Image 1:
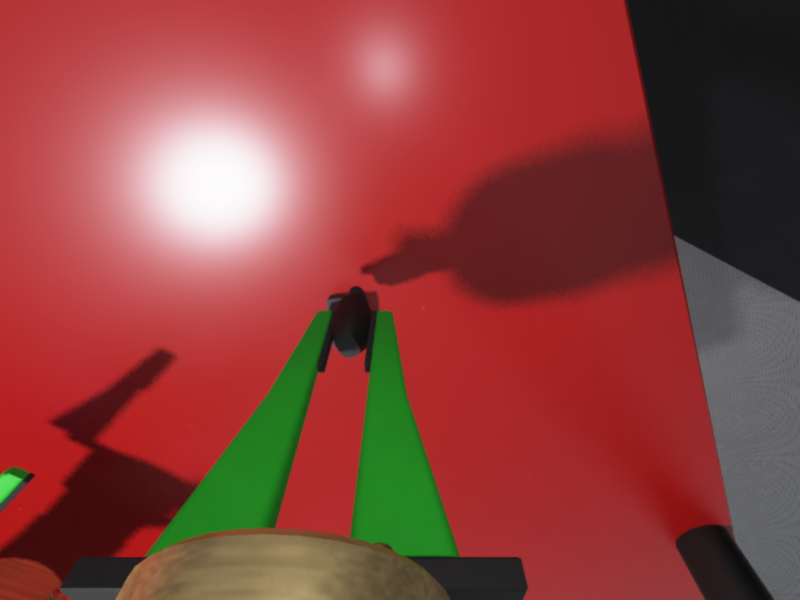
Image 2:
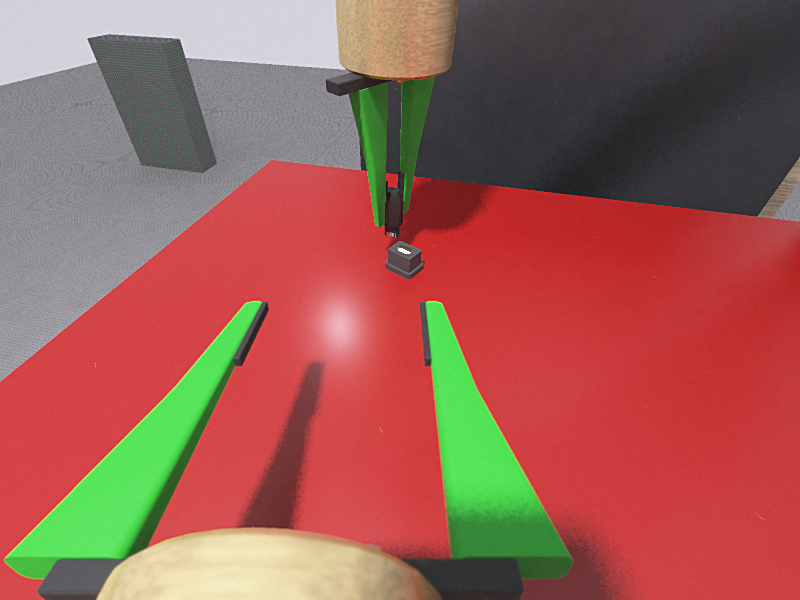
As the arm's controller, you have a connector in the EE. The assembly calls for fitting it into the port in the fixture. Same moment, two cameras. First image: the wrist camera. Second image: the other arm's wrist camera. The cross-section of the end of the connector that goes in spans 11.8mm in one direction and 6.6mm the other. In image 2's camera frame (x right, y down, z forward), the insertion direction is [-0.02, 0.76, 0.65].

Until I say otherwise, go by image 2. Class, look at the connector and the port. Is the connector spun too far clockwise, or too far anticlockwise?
anticlockwise
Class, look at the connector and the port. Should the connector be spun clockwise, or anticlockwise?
clockwise
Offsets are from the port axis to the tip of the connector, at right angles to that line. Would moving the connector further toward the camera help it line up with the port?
Yes
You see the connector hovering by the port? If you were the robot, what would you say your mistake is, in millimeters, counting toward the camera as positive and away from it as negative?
-18.7 mm
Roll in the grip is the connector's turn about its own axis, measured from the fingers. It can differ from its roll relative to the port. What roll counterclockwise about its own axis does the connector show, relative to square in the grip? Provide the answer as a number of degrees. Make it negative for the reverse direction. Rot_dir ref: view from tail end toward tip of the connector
23
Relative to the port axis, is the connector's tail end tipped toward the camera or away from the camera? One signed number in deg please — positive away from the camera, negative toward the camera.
-2
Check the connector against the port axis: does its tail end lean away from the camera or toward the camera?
toward
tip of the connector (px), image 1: (359, 296)
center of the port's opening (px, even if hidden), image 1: (345, 331)
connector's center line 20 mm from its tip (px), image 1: (353, 321)
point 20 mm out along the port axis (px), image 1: (341, 357)
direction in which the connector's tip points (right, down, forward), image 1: [0.01, -0.51, 0.86]
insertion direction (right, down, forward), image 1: [-0.04, -0.50, 0.86]
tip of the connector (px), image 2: (392, 234)
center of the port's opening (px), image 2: (404, 249)
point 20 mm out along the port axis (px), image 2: (405, 225)
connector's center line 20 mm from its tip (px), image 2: (391, 211)
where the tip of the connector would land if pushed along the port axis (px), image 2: (392, 235)
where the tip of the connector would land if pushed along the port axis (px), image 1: (359, 296)
